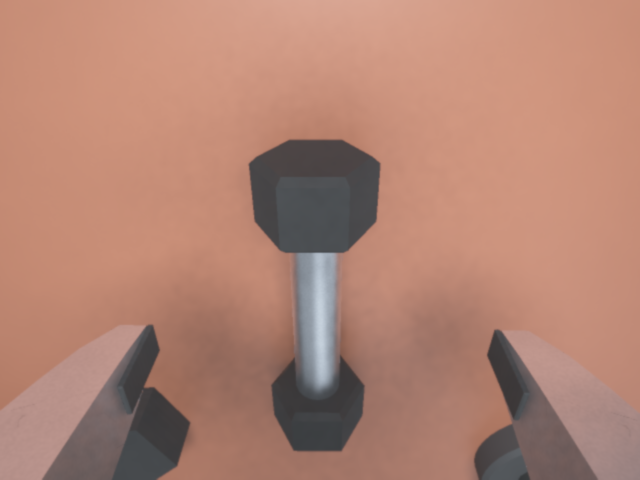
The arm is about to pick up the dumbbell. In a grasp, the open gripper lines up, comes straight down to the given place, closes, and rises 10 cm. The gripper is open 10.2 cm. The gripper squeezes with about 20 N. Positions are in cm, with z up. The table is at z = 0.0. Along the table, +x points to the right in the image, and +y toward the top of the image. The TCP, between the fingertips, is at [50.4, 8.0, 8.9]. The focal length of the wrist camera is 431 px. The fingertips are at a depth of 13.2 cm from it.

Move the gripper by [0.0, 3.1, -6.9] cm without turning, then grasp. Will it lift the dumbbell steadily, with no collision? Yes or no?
No

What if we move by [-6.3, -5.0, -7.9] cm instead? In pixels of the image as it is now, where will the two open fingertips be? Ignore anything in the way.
[107, 296] and [301, 298]

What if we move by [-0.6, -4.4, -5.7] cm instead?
[204, 316] and [419, 319]
